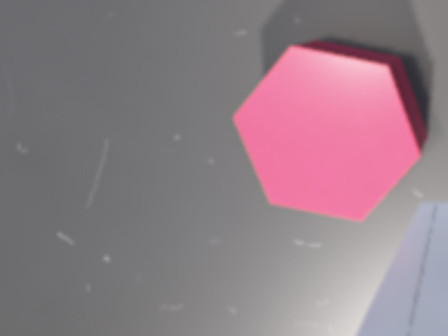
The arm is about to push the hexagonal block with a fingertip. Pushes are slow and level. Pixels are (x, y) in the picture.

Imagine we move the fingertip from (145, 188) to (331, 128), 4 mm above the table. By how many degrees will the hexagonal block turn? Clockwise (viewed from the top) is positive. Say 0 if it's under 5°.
0
